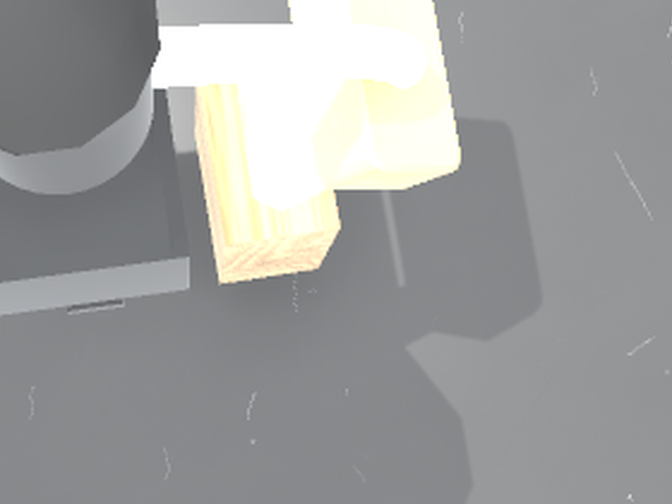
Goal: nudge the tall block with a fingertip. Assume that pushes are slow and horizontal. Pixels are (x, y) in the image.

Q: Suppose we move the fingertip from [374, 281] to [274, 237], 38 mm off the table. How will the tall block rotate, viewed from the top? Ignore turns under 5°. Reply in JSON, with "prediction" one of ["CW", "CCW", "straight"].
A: {"prediction": "CW"}
